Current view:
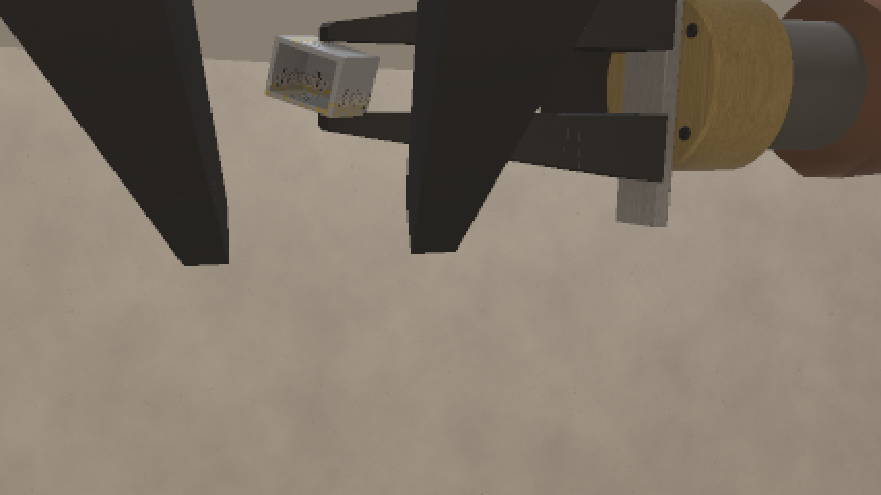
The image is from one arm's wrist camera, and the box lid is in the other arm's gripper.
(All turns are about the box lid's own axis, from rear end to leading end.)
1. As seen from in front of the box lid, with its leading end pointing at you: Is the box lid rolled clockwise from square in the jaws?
Yes
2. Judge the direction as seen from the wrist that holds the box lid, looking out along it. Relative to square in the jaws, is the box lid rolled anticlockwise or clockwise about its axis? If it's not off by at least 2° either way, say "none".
Anticlockwise
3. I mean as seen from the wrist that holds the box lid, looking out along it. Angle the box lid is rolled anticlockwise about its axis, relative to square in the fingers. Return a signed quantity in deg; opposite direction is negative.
15.2
